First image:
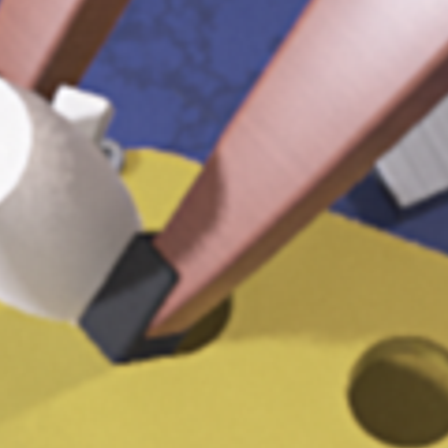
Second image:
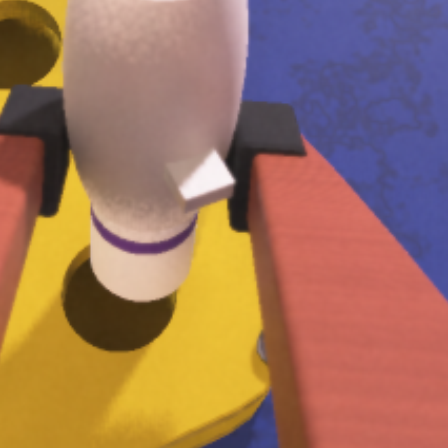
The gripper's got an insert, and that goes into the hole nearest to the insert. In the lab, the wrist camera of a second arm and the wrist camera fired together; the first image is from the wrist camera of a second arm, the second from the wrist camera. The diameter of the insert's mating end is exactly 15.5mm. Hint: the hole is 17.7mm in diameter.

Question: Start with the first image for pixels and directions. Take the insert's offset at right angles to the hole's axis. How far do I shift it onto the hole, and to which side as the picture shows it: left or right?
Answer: 5.8 mm to the right

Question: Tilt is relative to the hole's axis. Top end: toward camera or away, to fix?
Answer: away

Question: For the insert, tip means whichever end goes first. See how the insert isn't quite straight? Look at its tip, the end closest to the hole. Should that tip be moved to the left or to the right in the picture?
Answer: Left

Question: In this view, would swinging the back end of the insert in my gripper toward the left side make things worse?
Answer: Yes
